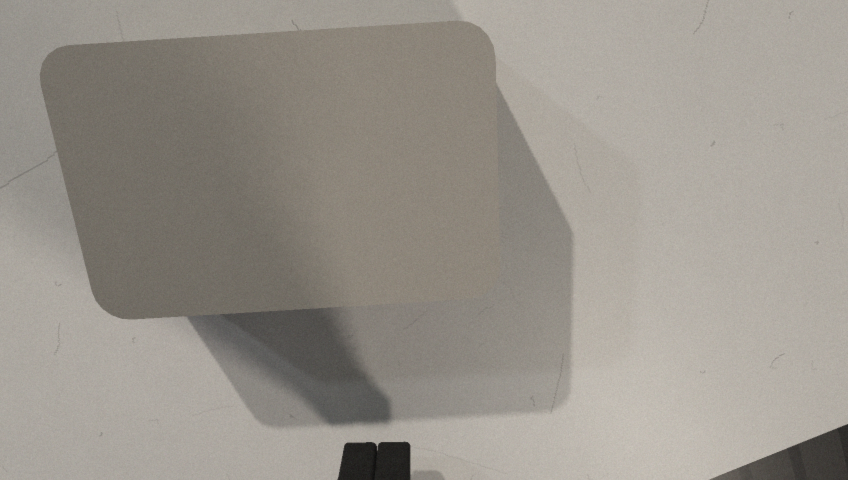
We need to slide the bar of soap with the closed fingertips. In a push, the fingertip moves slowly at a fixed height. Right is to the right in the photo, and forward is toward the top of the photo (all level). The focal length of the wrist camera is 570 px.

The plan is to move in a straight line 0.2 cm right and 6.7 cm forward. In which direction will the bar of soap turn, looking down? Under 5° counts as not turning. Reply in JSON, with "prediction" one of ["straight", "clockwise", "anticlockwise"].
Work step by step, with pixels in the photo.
The push goes from [377, 455] to [378, 180].
In the photo, it goes mostly up.
The center of mass is at [295, 169].
The push's line passes right of the center of mass.
Pushing up, right of the center of mass, turns it counterclockwise.
Answer: {"prediction": "anticlockwise"}
